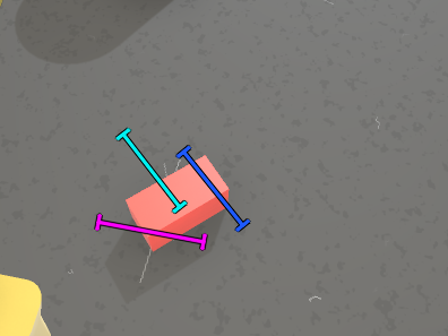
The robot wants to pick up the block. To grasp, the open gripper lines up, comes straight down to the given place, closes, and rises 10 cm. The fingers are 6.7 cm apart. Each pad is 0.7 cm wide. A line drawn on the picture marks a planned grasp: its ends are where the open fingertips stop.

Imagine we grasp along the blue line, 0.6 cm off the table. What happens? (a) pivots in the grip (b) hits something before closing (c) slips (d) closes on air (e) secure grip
e
